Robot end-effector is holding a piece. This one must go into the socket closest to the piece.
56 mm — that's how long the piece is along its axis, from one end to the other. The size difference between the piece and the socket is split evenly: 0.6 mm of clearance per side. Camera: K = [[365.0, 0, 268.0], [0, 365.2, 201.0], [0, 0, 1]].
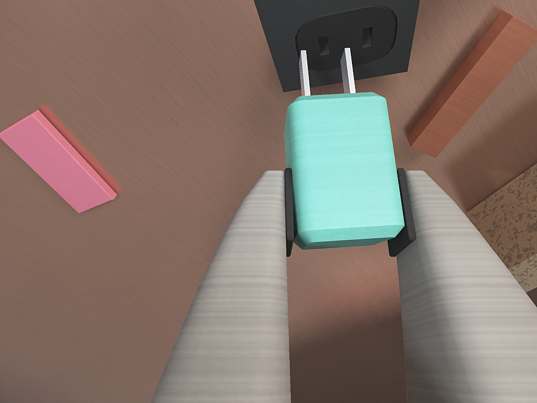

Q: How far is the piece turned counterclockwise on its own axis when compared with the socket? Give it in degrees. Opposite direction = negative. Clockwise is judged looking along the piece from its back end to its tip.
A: -14
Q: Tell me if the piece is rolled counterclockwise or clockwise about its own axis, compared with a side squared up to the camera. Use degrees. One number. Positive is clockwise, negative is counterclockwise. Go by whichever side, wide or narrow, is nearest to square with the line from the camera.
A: 12
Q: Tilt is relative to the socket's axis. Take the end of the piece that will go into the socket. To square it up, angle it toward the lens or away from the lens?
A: Away from the lens
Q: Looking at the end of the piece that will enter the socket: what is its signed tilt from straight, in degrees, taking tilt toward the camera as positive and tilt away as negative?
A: 8°
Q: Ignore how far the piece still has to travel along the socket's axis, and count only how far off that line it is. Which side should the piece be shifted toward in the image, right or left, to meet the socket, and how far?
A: Right, 6.7 mm
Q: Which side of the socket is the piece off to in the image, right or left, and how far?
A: Left, 6.7 mm
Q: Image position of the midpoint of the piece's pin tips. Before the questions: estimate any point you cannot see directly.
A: (323, 54)
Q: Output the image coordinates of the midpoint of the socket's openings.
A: (345, 41)
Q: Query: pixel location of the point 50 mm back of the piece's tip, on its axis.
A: (341, 221)
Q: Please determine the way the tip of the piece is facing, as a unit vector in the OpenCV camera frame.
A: [-0.06, -0.97, 0.22]
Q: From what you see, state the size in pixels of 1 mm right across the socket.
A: 3.5
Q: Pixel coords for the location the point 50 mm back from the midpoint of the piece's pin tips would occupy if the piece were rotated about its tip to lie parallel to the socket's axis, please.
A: (338, 215)
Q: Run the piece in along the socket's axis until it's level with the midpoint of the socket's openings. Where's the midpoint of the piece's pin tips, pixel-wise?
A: (322, 44)
